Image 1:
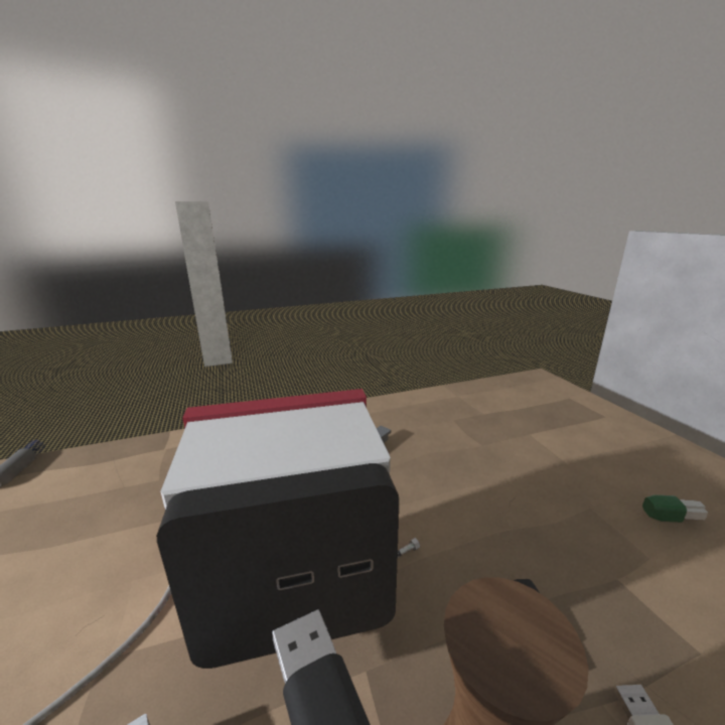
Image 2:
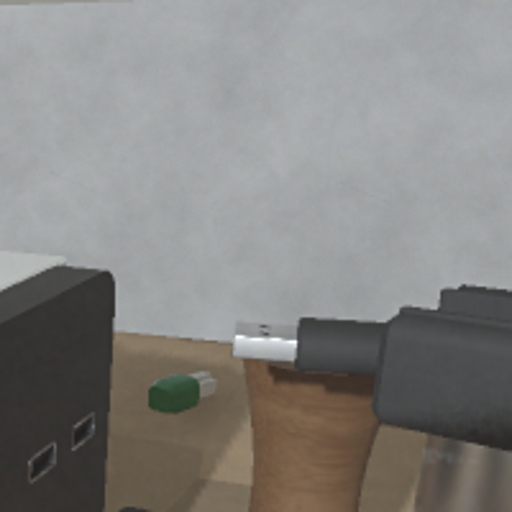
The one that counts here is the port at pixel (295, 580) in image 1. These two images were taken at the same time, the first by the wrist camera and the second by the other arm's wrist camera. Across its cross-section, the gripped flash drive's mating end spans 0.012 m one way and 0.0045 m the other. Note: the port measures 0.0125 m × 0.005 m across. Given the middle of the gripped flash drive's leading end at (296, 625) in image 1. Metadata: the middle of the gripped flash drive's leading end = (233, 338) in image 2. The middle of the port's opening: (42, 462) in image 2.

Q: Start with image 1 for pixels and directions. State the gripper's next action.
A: Swing the gripped flash drive's back end 14 deg left, pivoting on its leading end. Move the gripped flash drive 0.1 cm right and 3.5 cm away from the camera. Then slide it straight in.
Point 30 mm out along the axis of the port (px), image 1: (301, 665)
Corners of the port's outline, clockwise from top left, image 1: (278, 579), (311, 572), (312, 581), (279, 588)
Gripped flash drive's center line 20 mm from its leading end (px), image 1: (326, 713)
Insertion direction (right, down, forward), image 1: [-0.22, -0.36, 0.91]
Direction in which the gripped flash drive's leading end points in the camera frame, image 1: [-0.45, -0.34, 0.82]
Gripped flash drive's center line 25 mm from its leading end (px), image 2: (368, 348)
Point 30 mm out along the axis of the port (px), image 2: (168, 487)
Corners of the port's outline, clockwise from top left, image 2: (31, 460), (54, 443), (53, 463), (30, 480)
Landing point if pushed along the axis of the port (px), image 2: (48, 315)
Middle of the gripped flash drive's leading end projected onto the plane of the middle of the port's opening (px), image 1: (289, 508)

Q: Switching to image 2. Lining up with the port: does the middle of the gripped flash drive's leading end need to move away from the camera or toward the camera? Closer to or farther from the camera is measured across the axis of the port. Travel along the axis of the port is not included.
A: Away

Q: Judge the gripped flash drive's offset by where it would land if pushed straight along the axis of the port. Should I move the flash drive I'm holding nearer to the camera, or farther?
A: I should move it farther.
